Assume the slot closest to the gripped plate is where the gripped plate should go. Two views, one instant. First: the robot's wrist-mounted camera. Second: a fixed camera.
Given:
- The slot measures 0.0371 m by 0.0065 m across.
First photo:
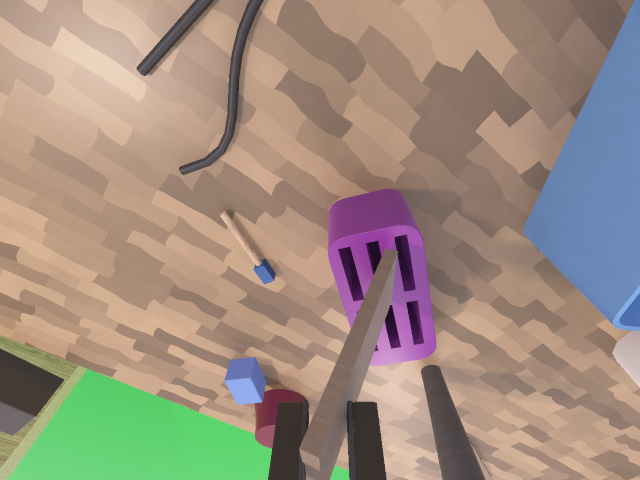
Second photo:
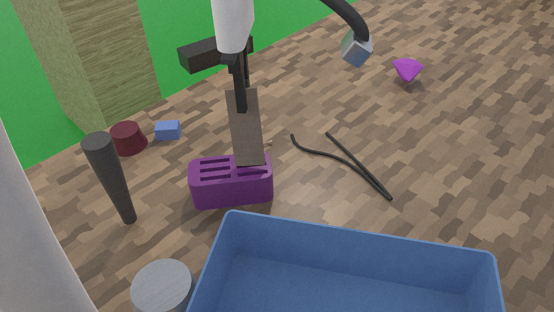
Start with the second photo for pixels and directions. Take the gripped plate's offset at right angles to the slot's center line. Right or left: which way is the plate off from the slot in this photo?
It's off to the left.
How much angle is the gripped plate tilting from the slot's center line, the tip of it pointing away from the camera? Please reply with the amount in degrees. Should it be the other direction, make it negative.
-24
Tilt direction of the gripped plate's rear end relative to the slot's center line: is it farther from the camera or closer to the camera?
Farther
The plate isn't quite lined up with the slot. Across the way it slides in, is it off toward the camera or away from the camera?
toward
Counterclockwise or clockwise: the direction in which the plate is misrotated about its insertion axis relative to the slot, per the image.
clockwise
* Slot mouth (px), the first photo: (378, 270)
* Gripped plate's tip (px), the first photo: (388, 276)
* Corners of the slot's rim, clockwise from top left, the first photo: (365, 243), (378, 240), (389, 294), (378, 296)
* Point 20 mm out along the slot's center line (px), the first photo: (383, 295)
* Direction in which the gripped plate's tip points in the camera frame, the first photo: [0.39, -0.58, 0.71]
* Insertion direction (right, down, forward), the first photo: [0.01, -0.53, 0.85]
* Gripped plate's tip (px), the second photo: (250, 164)
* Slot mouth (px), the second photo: (251, 165)
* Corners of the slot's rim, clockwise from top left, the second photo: (236, 164), (266, 161), (266, 165), (236, 168)
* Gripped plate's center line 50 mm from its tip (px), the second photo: (245, 125)
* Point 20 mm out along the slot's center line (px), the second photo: (250, 153)
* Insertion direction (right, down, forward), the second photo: [0.03, 0.73, 0.68]
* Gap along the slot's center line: 5.1 mm
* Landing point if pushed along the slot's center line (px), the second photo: (250, 167)
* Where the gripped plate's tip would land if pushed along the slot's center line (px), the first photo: (387, 270)
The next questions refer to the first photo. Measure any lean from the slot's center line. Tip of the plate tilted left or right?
Right
